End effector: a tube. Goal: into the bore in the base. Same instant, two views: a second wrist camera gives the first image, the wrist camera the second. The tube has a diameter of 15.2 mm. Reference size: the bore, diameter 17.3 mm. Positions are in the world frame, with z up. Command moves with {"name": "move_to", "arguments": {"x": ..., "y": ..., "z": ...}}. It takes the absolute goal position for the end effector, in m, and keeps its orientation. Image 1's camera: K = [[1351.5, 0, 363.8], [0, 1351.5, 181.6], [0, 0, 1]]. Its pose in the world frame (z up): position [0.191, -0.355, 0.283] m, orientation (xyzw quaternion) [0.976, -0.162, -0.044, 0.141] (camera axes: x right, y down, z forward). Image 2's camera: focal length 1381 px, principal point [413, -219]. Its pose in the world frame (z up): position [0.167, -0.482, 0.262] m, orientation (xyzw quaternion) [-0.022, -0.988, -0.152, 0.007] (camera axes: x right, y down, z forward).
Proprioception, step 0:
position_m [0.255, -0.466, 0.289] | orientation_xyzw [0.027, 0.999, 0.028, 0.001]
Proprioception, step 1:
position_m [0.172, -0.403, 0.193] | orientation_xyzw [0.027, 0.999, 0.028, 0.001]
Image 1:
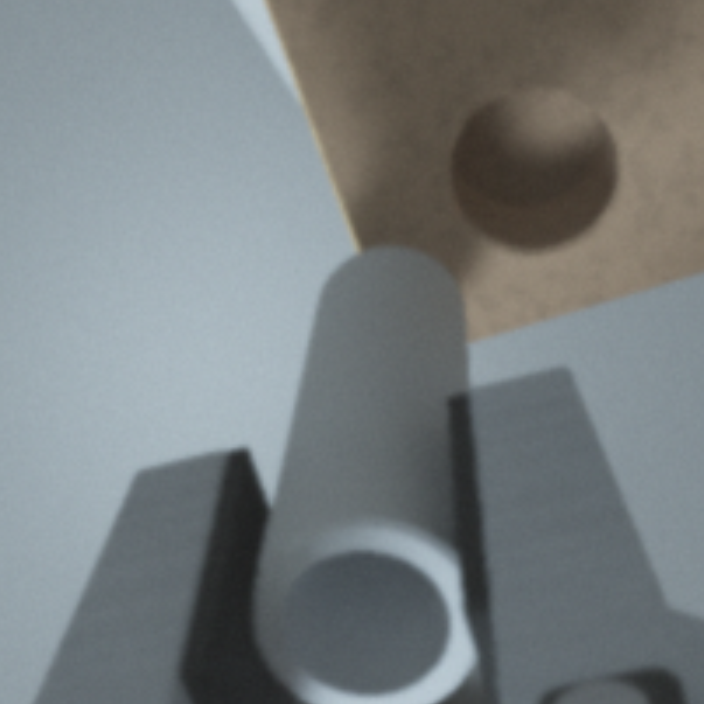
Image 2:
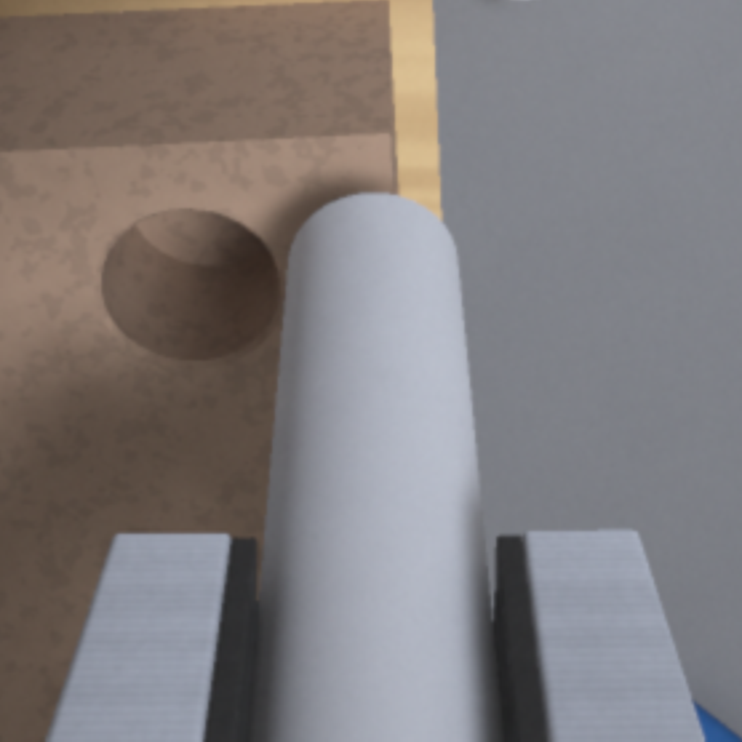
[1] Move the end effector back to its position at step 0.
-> {"name": "move_to", "arguments": {"x": 0.255, "y": -0.466, "z": 0.289}}

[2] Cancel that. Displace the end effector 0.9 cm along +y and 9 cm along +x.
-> {"name": "move_to", "arguments": {"x": 0.262, "y": -0.394, "z": 0.193}}
